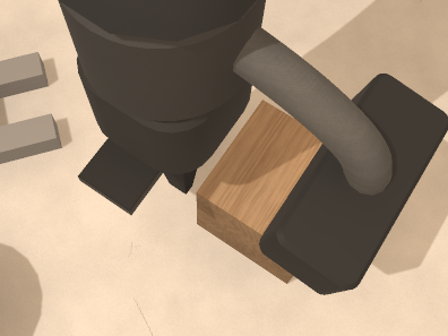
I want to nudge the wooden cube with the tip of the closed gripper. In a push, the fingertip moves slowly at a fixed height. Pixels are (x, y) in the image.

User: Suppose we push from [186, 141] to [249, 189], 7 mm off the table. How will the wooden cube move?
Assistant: It slides along with almost no turn.
